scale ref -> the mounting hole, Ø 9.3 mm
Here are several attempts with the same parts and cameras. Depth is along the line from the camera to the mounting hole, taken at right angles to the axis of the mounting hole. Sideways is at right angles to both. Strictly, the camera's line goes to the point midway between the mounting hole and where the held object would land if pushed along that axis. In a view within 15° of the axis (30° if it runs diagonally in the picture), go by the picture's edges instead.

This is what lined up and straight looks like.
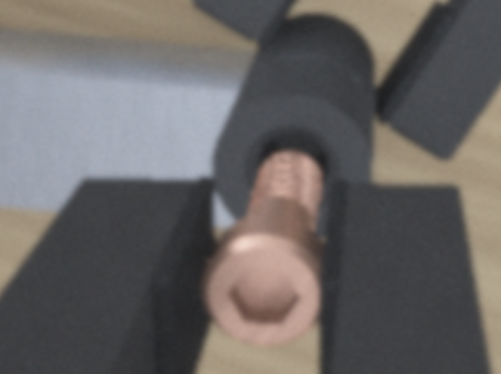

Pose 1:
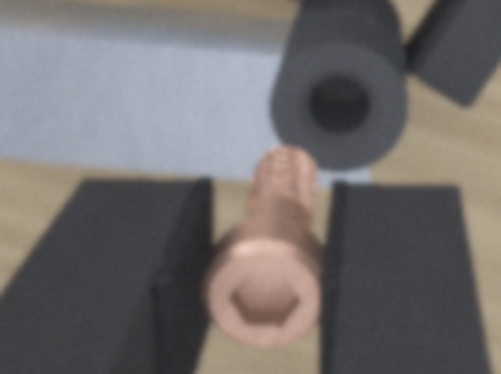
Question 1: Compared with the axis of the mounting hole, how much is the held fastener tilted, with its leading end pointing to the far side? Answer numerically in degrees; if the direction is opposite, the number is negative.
-2

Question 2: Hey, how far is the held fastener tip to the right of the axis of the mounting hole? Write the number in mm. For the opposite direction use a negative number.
-5.5

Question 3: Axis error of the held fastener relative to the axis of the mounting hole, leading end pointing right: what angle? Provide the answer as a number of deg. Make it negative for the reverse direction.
-1

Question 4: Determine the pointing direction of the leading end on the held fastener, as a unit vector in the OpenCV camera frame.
[-0.03, -0.31, 0.95]

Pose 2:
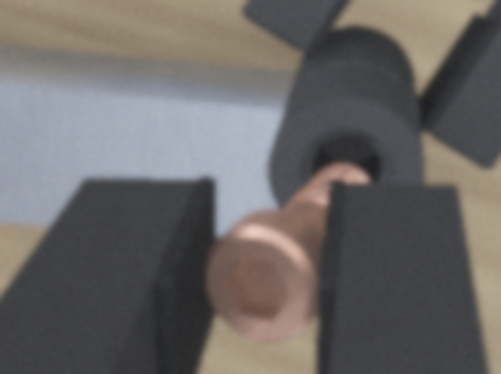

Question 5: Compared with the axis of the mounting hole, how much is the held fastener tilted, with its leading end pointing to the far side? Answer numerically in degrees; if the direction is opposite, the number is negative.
0

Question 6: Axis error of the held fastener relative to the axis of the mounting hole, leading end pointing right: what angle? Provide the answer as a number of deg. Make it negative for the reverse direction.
17

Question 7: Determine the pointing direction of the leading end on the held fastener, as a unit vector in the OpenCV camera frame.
[0.28, -0.18, 0.94]

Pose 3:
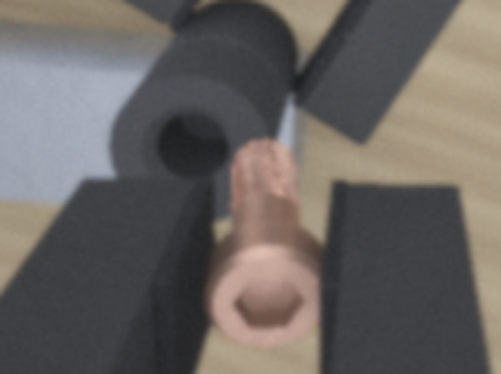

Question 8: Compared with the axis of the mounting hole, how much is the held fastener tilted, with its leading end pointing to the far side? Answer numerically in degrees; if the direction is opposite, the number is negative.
-3

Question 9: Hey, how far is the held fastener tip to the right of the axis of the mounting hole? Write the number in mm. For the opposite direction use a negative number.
9.2

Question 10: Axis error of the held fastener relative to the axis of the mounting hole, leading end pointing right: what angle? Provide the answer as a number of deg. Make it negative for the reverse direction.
-10

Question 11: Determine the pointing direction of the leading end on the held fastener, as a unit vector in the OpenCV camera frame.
[-0.14, -0.36, 0.92]

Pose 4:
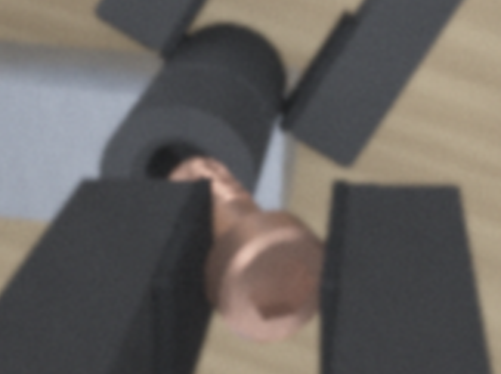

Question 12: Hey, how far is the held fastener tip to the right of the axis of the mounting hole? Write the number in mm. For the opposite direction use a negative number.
2.7

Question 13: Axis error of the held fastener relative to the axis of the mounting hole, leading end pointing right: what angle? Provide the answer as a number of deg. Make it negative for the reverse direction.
-26

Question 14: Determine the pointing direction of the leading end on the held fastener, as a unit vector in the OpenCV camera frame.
[-0.50, -0.23, 0.84]

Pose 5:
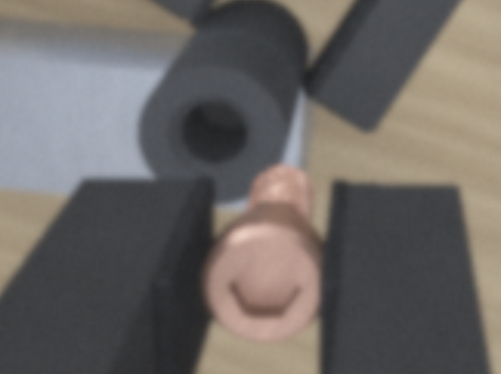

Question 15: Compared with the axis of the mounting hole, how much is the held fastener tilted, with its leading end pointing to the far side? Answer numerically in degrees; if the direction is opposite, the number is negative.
7

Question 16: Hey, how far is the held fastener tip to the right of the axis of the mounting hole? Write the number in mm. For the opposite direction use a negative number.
11.2

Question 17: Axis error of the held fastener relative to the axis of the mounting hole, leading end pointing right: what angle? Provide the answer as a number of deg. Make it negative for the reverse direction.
0

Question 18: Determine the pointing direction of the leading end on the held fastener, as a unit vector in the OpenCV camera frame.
[-0.05, -0.15, 0.99]

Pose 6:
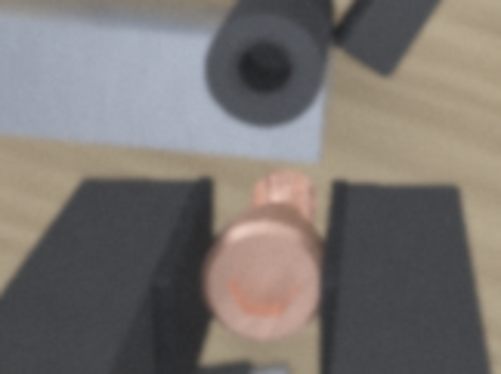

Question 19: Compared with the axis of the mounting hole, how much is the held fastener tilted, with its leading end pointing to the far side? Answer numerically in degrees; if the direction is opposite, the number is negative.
8

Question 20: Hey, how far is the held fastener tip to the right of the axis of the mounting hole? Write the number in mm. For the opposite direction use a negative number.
8.4

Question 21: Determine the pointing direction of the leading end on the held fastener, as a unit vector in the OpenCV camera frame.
[-0.03, -0.12, 0.99]

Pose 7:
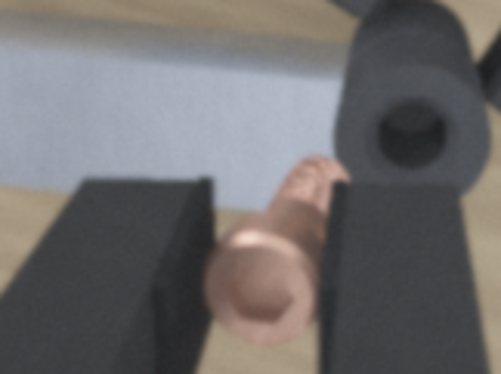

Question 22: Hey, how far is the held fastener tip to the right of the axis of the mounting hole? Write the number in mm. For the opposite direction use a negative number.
-11.1

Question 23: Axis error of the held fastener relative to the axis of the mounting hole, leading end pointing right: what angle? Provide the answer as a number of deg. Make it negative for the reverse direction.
8

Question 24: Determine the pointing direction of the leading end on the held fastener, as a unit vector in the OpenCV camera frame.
[0.15, -0.23, 0.96]
